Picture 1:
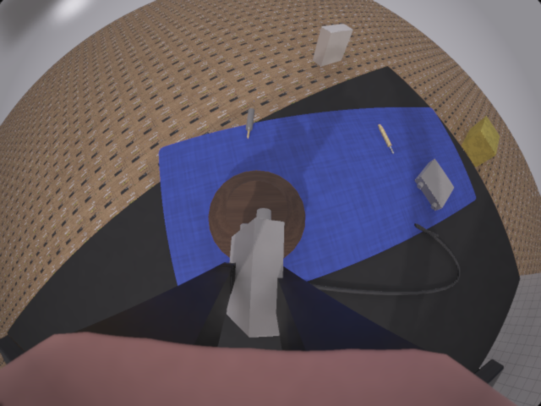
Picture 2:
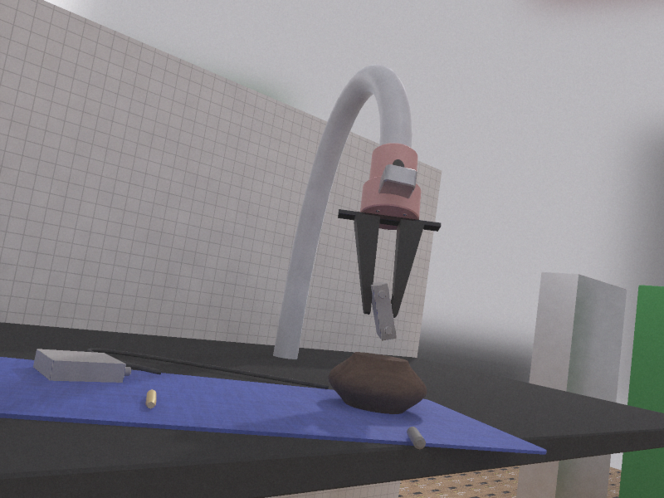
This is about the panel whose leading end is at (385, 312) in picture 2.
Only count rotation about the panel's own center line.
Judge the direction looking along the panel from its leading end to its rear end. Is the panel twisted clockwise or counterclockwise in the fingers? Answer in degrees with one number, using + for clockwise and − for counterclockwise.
-17

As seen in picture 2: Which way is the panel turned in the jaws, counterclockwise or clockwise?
counterclockwise

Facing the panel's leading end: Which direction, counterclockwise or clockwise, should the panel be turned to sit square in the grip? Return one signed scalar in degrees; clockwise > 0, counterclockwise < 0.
+17

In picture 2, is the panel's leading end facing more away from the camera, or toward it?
toward
